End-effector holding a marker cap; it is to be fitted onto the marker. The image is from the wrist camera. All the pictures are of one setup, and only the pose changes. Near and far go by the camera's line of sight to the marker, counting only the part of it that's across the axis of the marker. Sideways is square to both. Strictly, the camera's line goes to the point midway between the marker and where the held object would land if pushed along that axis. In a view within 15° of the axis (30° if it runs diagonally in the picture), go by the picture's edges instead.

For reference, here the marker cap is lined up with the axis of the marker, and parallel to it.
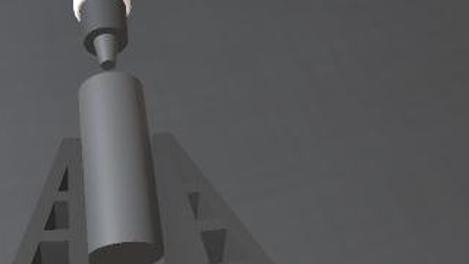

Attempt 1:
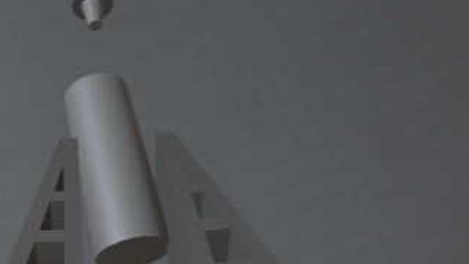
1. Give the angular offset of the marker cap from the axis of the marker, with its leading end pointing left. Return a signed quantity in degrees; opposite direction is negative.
5

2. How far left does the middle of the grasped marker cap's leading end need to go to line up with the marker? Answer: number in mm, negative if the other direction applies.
-2.3

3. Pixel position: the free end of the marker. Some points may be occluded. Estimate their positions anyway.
(95, 25)

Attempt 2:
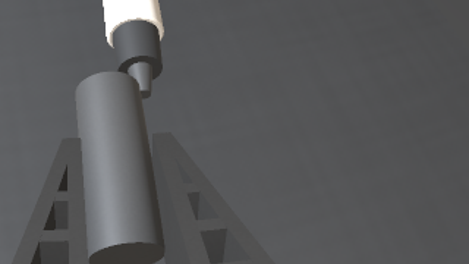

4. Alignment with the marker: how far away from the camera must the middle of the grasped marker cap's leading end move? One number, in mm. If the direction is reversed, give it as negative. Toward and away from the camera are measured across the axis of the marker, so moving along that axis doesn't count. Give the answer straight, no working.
4.9

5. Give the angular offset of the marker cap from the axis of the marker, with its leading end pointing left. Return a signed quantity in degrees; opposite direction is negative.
2

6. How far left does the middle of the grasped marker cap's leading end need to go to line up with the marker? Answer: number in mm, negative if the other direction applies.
-9.1

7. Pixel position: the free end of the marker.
(143, 94)

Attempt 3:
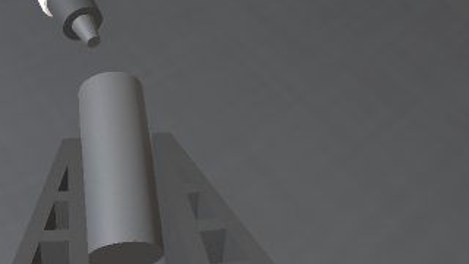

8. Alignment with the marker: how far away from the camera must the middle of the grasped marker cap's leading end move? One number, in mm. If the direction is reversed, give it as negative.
1.7

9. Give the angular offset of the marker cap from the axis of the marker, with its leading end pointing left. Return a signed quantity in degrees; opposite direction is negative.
-19

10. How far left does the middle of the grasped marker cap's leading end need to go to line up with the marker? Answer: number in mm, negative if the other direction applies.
-2.7

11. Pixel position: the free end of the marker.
(93, 42)

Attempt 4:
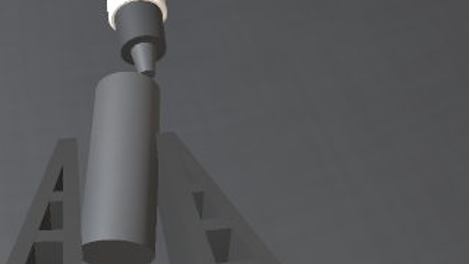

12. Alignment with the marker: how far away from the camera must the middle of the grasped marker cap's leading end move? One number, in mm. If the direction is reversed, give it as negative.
-2.7

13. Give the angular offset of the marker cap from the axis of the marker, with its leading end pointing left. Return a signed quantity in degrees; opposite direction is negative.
-8

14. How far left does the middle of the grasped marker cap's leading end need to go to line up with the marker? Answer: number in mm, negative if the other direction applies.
-5.4

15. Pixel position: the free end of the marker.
(147, 75)

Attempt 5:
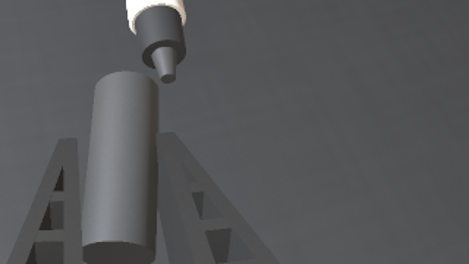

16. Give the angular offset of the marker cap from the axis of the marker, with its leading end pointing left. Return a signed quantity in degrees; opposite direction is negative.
-7

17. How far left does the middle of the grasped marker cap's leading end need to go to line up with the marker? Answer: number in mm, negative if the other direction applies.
-11.0

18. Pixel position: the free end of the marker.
(168, 78)
